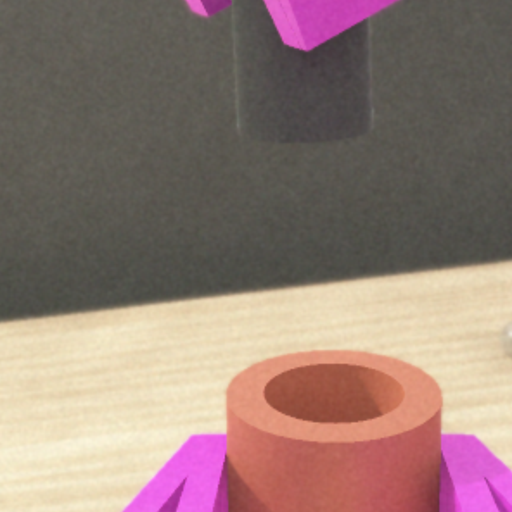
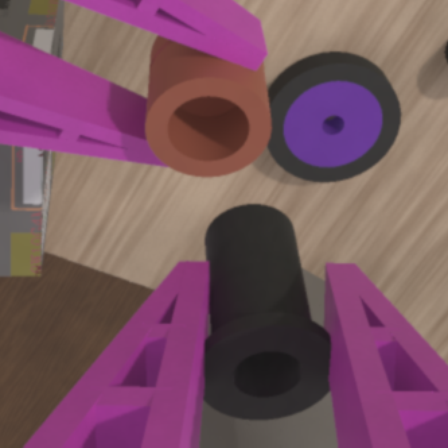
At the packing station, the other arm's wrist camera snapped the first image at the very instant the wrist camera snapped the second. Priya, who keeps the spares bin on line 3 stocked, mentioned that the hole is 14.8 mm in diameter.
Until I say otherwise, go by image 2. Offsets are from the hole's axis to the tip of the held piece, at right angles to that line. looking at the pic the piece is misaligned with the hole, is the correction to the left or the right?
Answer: to the left

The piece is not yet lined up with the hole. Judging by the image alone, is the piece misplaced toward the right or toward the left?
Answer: Toward the right

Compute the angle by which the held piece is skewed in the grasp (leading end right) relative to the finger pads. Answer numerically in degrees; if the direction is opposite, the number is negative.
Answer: -6

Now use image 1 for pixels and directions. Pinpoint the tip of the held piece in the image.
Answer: [305, 130]

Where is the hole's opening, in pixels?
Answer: [333, 391]

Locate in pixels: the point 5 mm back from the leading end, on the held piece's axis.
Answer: [303, 82]

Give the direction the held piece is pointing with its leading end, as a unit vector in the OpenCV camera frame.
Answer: [0.03, 0.98, 0.22]

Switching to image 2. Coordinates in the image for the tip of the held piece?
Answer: [249, 238]

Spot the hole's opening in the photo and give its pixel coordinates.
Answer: [208, 129]

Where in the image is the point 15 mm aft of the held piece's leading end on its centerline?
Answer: [259, 315]

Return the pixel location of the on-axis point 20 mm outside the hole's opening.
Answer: [210, 207]

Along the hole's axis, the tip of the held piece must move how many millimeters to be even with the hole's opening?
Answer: 27 mm

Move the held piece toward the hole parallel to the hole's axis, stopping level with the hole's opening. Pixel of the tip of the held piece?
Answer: [241, 128]

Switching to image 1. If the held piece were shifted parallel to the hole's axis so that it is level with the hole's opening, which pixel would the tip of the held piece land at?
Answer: [305, 372]
